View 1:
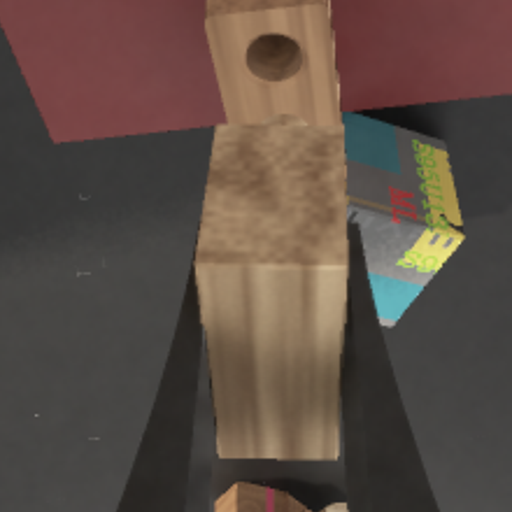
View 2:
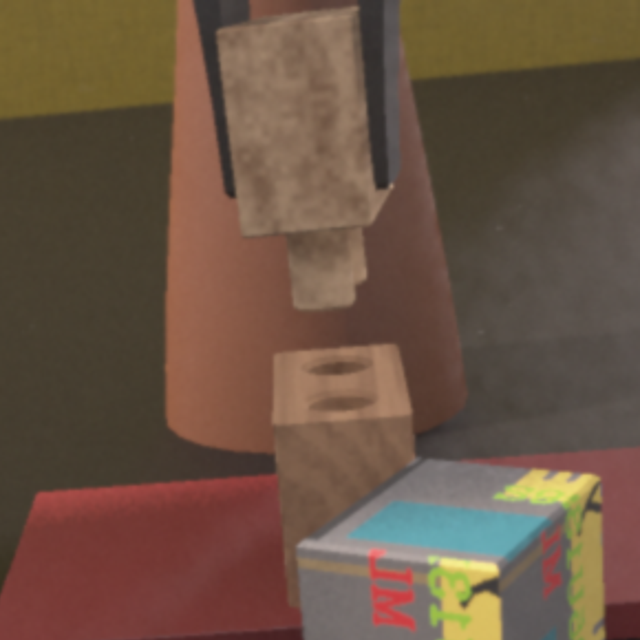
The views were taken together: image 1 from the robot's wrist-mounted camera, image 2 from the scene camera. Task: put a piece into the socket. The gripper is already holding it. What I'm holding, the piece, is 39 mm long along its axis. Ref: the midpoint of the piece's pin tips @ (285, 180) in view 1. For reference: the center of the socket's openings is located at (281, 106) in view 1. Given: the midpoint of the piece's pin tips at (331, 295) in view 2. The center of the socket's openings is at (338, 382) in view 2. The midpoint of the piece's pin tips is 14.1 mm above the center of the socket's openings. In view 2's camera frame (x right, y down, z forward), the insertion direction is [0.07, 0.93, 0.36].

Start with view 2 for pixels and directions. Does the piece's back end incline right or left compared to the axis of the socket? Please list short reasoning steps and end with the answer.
Leading end at (331, 295)
30 mm back along its center line: (308, 81)
If it were straight, that would be at (316, 82)
The difference has a component of 8.2 px left
At about 7.24 px/mm, that's 8.2 / 7.24 = 1.1 mm
Its back end leans asin(1.1 / 30) = 2° that way, so its leading end points right
Final answer: left

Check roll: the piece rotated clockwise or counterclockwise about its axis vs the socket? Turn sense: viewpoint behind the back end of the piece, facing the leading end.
clockwise

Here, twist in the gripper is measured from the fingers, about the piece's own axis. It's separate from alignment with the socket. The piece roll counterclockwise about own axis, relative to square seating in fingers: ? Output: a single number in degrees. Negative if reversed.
1

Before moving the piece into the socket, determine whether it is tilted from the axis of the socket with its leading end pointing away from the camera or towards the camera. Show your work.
If it were straight, the piece would be seen about 76° from end-on
It's seen about 81° from end-on
Its back end leans 81 - 76 = 5° away from the camera, so its leading end points towards the camera
Final answer: towards

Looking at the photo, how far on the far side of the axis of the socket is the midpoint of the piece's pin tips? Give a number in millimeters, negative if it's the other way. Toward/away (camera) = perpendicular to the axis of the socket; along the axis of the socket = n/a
-3.8

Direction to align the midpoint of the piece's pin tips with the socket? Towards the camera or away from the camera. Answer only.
away
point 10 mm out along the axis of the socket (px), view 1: (282, 145)
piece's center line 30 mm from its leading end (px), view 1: (277, 323)
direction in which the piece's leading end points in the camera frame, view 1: [0.01, -0.69, 0.73]
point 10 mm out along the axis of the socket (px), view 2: (334, 316)
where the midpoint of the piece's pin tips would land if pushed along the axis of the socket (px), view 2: (338, 389)
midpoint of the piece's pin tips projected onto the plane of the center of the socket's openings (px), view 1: (284, 123)

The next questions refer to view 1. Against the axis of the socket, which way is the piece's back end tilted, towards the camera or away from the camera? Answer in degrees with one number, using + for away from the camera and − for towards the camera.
-4

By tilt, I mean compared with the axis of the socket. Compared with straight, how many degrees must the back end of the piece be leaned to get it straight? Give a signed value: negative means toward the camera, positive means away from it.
+4°
